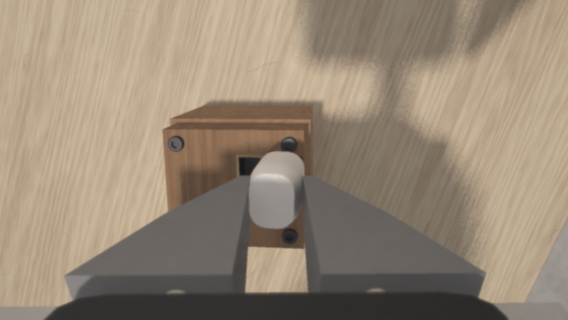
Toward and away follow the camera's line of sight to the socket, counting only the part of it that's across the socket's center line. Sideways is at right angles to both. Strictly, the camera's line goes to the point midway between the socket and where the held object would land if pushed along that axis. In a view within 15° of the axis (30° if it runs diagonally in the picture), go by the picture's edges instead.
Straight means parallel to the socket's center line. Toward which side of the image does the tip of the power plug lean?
Right

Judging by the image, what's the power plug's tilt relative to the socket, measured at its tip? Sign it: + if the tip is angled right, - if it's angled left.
2°

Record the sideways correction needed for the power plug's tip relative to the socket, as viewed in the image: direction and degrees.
Left, 2°

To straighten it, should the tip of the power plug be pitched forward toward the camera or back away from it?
The tip should be pitched back away from the camera.

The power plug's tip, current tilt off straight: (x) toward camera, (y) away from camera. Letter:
x

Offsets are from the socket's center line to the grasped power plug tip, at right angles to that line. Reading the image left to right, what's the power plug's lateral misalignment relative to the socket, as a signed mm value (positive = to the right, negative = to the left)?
+9.7 mm

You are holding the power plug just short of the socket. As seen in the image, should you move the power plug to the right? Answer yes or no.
No

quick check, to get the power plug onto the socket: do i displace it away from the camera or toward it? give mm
away from the camera, 8.0 mm
